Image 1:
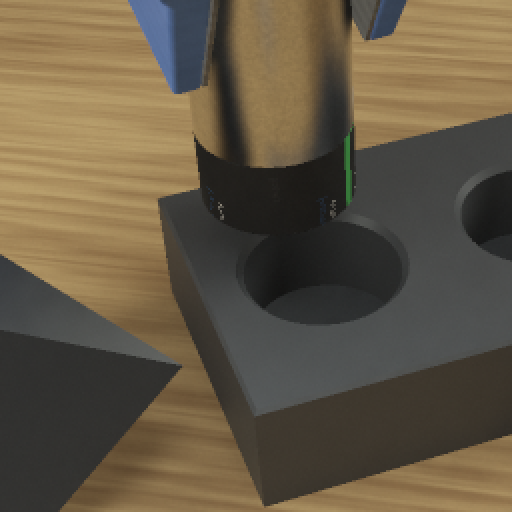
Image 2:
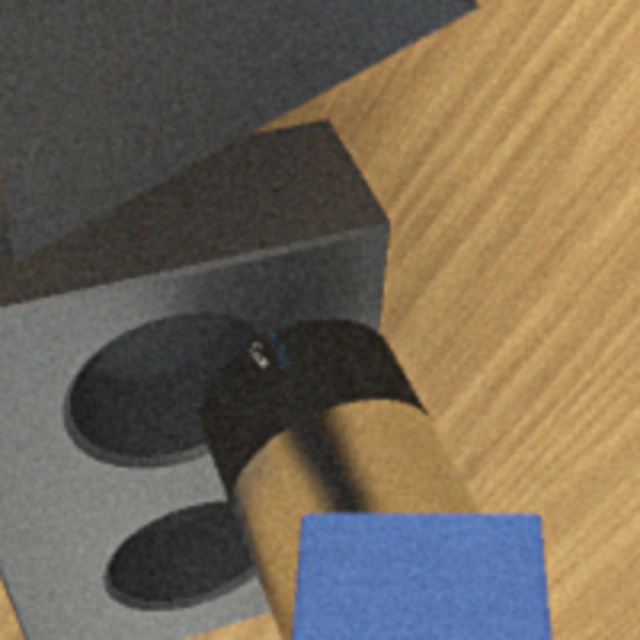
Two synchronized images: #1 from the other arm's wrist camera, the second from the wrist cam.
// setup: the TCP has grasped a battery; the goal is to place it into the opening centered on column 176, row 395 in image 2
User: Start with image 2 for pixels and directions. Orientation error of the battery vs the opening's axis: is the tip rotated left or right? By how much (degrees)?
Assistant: 0 deg
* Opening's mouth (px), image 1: (322, 265)
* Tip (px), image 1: (278, 187)
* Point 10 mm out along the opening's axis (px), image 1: (320, 217)
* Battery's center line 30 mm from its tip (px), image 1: (266, 26)
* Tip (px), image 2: (298, 392)
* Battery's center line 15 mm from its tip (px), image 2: (340, 484)
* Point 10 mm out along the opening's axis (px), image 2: (197, 454)
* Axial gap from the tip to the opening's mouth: 6.6 mm
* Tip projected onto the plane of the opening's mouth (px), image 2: (281, 356)
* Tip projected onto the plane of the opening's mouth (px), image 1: (281, 218)
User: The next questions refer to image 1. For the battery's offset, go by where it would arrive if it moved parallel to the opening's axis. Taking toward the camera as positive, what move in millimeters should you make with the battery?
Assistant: 12.9 mm
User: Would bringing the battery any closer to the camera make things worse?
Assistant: No
